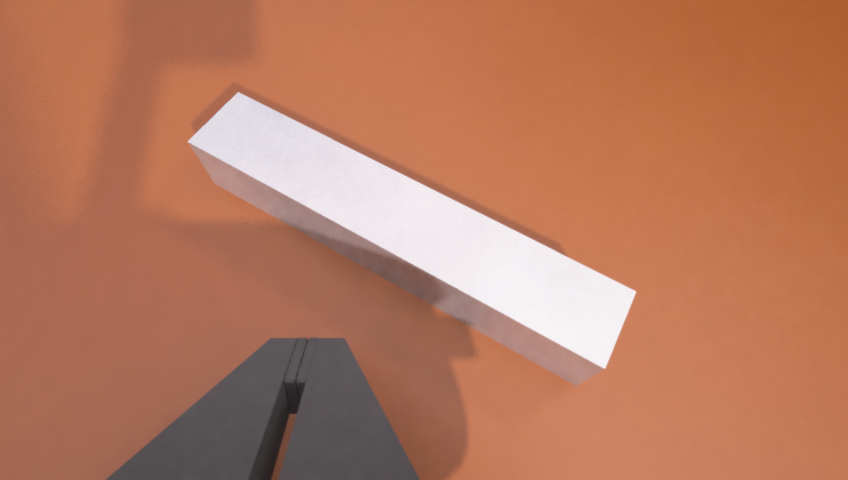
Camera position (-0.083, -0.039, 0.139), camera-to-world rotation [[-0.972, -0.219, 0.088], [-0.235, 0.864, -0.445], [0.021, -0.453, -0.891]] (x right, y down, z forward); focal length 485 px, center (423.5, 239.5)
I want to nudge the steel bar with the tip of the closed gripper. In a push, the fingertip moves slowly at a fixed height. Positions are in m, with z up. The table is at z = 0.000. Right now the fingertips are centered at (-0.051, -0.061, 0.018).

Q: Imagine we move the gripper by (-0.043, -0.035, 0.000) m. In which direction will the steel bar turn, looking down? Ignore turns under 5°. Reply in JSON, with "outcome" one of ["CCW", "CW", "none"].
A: {"outcome": "CCW"}
